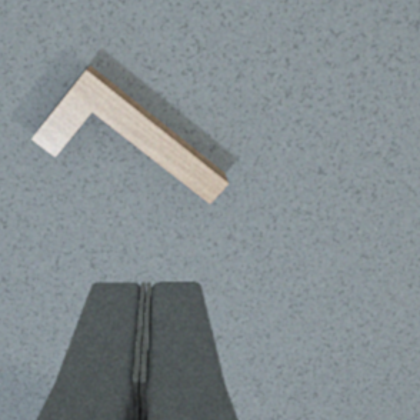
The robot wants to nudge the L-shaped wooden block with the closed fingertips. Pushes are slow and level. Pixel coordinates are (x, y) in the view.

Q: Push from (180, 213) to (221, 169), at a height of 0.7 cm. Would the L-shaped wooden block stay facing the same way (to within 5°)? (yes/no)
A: no
